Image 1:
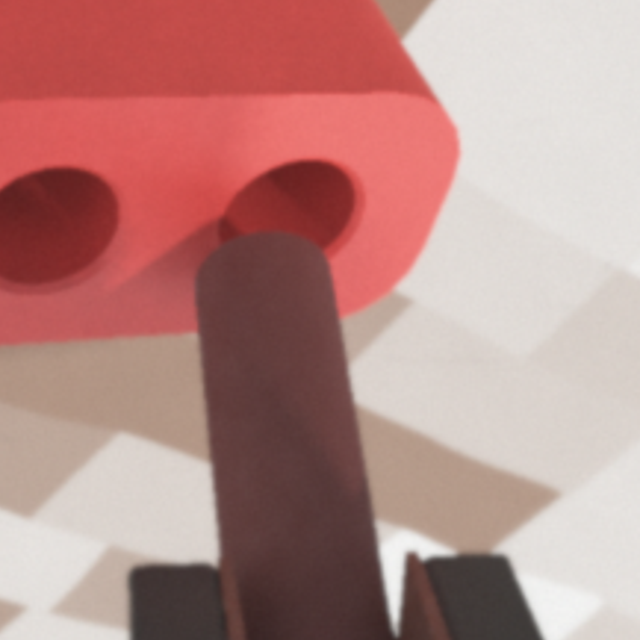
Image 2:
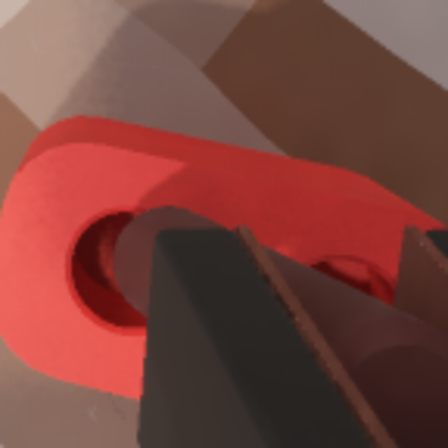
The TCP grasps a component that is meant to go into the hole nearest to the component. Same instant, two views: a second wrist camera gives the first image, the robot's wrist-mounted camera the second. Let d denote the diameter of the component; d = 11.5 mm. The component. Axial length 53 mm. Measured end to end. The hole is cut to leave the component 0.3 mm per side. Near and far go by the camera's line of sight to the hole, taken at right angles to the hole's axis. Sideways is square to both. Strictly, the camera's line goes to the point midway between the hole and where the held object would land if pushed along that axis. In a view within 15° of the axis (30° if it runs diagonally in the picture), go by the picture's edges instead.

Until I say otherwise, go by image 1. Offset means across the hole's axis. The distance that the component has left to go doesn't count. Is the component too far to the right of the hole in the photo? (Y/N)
N
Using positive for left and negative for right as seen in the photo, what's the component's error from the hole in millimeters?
+3.9 mm
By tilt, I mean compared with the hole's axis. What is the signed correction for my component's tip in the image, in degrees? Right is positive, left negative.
-12°
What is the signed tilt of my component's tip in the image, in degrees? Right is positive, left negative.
12°
